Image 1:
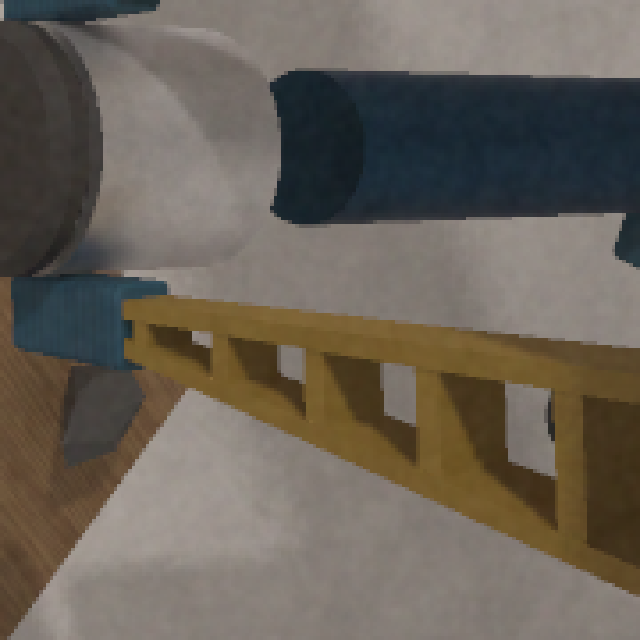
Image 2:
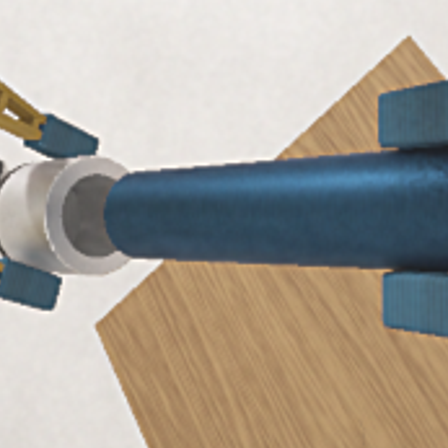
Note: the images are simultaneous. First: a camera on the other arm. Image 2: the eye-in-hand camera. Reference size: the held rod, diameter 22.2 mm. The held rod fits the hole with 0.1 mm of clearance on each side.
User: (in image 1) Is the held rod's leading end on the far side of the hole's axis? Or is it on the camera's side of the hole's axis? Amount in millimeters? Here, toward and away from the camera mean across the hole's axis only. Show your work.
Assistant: Image 1: tip at (301, 147), hole at (194, 147)
Image 2: tip at (141, 215), hole at (98, 215)
Let g be the gap along the axis, d the offset away from image 1's camera, and s the offset downward in image 1
s ≈ 0.0 mm
In image 1 it looks 14.4 mm out along the axis: 0.76 g - 0.65 d = 14.4
In image 2 it looks 10.5 mm out along the axis: 0.56 g + 0.79 d - 0.26 s = 10.5
Solving: g = 18.9 mm, d = -0.1 mm
Answer: camera's side, 0.1 mm

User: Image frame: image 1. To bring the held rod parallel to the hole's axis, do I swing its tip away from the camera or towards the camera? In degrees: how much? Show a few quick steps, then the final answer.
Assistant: Tip at (301, 147)
50 mm back along its center line: (543, 146)
If it were straight, that would be at (543, 146)
The difference has a component of 0.0 px away from the camera
At about 6.08 px/mm, that's 0.0 / 6.08 = 0.0 mm
Its back end leans asin(0.0 / 50) = 0° that way
Answer: 0°
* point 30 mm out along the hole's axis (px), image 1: (359, 147)
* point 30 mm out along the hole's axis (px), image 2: (169, 214)
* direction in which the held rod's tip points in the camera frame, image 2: [-0.71, 0.03, 0.71]
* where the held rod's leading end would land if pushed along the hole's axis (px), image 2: (98, 215)
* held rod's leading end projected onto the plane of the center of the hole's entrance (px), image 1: (194, 147)
